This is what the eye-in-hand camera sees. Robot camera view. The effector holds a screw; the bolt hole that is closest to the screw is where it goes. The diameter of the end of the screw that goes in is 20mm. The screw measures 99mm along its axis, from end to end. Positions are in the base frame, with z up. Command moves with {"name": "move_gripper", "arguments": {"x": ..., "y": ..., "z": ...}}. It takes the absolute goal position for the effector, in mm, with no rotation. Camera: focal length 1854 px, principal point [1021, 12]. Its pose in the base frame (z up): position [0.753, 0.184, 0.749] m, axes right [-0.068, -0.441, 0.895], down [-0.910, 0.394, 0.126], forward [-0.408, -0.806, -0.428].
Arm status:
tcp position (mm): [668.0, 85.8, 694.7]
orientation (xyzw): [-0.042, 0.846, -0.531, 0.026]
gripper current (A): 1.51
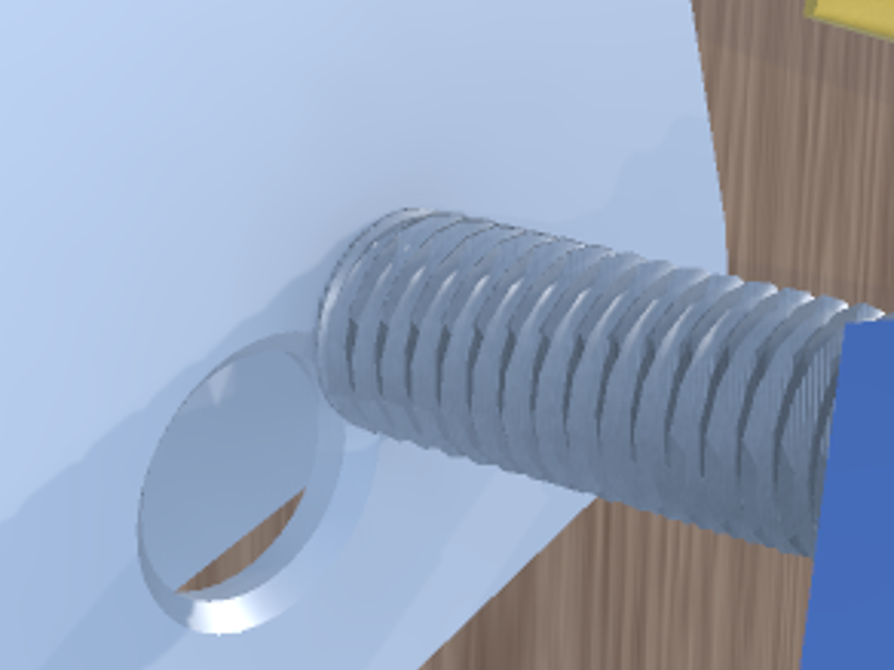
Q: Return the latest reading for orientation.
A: [-0.042, 0.846, -0.531, 0.026]
